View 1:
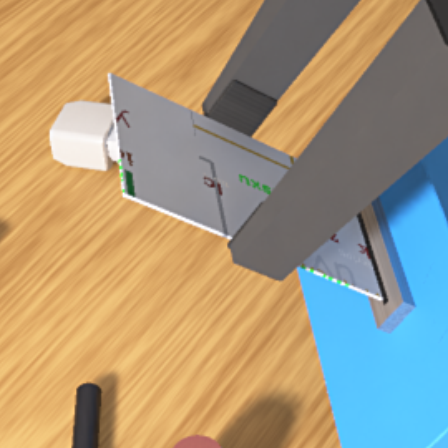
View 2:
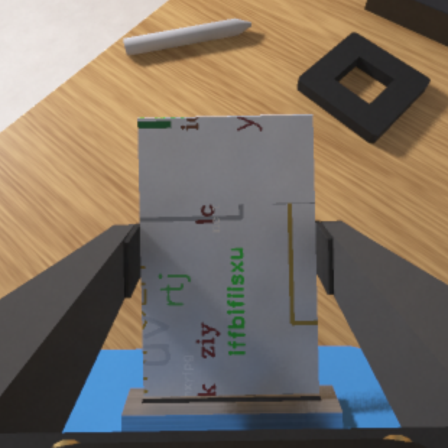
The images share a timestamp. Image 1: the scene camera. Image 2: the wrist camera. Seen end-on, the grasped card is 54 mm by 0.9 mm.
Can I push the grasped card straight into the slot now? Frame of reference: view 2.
Yes. It's lined up and straight, so slide it straight in.
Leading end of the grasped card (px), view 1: (362, 238)
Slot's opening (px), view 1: (366, 240)
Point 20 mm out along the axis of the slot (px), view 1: (314, 217)
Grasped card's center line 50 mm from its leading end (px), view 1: (226, 178)
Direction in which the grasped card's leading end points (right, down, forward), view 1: [0.80, 0.31, 0.51]
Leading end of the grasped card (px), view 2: (231, 394)
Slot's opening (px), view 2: (231, 399)
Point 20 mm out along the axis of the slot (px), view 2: (230, 335)
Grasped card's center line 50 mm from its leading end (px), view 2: (227, 232)
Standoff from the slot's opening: 2 mm
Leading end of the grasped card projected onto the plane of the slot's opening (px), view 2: (231, 400)
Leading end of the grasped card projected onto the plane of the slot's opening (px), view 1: (367, 239)
